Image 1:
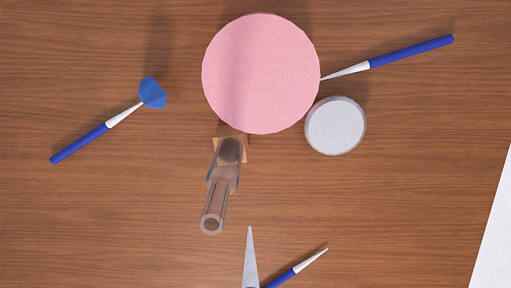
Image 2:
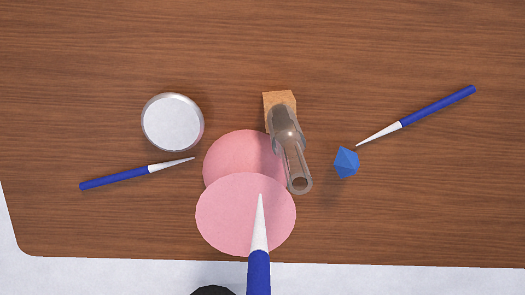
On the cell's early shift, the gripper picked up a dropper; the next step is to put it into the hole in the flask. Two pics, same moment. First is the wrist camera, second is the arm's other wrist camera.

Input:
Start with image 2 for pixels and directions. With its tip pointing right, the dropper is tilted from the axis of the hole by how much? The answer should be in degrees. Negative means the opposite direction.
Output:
2
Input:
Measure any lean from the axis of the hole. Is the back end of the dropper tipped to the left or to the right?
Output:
left
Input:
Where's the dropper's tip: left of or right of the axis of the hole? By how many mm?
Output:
21.5 mm left
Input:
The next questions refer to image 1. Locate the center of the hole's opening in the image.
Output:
(211, 224)
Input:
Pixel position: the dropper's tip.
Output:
(249, 227)
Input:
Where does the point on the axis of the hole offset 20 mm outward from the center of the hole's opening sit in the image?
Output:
(205, 247)
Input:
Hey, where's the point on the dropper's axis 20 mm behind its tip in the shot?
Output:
(250, 251)
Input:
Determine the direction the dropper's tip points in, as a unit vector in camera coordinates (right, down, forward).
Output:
[-0.03, -0.34, 0.94]
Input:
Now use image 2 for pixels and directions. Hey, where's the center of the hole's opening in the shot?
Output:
(299, 183)
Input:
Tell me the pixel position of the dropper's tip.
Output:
(260, 194)
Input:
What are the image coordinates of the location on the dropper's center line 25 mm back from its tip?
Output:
(259, 223)
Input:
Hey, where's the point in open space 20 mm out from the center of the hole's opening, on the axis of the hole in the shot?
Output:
(305, 204)
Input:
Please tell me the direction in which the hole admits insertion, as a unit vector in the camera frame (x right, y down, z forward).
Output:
[-0.04, -0.40, 0.92]
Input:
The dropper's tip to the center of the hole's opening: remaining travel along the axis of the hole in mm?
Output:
7.1 mm
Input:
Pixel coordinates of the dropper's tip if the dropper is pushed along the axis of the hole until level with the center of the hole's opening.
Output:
(259, 187)
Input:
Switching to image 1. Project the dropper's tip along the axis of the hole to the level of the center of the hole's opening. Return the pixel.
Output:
(250, 219)
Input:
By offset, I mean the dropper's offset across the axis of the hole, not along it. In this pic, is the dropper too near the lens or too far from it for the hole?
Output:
Too near
